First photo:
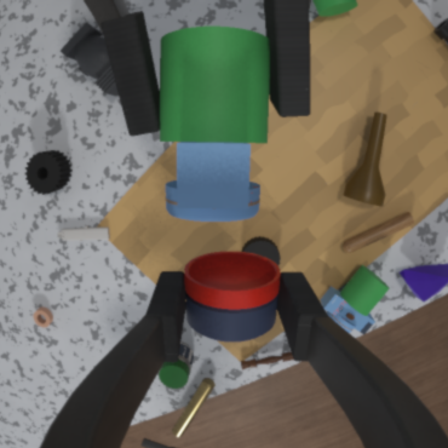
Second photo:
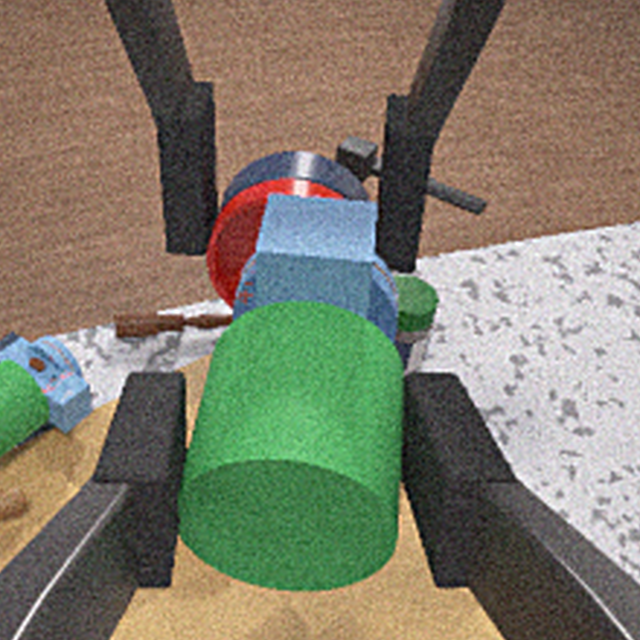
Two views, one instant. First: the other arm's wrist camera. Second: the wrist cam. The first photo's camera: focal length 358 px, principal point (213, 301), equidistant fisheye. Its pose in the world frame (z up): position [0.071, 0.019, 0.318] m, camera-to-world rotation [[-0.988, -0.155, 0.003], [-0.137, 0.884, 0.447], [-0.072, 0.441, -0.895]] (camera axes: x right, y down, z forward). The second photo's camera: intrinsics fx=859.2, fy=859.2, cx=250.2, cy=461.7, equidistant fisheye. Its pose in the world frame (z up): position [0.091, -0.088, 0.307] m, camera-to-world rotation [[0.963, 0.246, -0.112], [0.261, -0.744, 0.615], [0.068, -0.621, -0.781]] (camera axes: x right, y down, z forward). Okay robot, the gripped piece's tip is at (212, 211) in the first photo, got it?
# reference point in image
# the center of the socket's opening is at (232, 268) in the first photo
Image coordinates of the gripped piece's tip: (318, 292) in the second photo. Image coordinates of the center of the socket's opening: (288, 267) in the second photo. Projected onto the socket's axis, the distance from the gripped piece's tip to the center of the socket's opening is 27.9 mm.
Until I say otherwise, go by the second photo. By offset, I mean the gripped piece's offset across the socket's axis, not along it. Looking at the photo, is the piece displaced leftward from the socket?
No

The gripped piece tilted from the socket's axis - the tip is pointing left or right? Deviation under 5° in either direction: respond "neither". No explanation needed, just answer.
neither

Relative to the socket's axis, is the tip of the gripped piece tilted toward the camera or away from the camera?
toward

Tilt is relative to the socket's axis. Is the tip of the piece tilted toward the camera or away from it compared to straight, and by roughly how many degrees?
Toward the camera, 2.8°

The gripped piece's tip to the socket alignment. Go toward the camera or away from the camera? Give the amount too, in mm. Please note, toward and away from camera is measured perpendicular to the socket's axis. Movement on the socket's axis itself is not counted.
14 mm away

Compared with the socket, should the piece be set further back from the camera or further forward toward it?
Further back
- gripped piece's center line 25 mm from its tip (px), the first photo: (213, 138)
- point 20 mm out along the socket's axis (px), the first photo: (233, 221)
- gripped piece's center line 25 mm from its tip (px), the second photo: (306, 379)
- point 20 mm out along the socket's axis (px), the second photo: (280, 319)
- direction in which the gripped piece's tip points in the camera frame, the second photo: [0.14, -0.76, 0.63]
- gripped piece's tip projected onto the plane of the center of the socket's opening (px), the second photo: (326, 220)
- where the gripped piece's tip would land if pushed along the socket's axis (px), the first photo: (212, 283)

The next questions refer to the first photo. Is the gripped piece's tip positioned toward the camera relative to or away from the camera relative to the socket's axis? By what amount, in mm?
14 mm toward

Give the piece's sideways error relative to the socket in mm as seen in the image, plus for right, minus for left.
-8 mm

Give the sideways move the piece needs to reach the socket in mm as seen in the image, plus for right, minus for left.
+8 mm

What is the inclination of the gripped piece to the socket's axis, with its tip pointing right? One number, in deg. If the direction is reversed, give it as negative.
-0.9

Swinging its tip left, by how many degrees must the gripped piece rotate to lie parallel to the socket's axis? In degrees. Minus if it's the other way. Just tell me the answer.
-0.9
